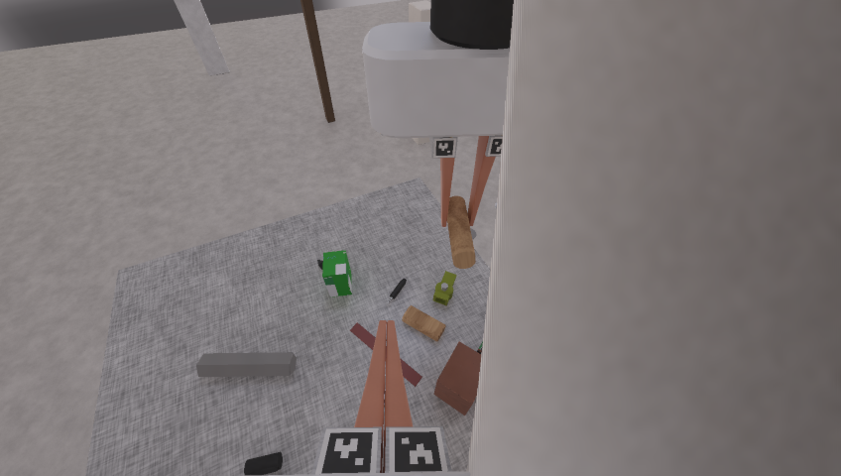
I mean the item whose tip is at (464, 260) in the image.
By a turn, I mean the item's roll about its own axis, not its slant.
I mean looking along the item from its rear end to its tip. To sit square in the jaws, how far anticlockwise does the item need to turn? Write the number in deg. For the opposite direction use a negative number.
11

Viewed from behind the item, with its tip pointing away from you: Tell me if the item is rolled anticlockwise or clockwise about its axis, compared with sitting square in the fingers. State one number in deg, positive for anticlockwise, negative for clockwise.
-11

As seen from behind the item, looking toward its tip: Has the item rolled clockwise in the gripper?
Yes

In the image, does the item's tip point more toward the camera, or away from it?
Toward
